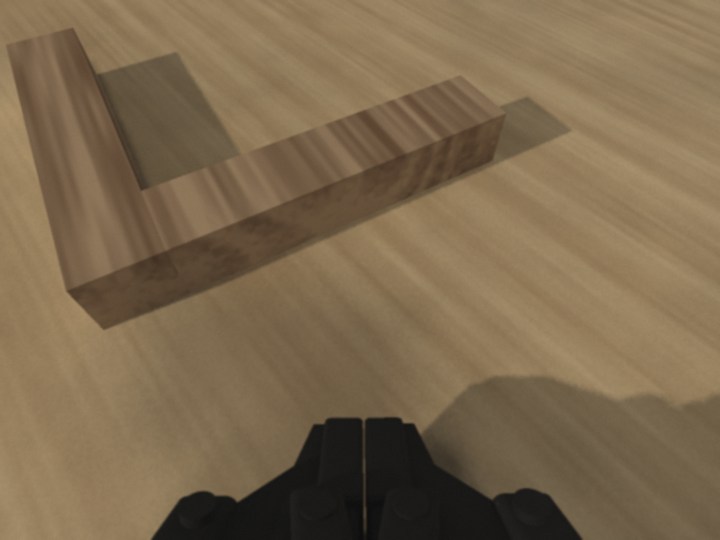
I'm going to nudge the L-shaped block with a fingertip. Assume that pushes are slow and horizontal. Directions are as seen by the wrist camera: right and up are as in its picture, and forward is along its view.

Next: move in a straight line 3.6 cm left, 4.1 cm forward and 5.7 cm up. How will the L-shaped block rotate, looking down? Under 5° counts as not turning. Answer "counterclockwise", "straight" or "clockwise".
straight

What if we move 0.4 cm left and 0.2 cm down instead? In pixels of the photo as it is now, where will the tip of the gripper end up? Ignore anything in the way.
(341, 476)

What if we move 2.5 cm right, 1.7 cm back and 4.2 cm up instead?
(549, 213)

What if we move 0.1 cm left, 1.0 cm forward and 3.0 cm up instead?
(358, 294)
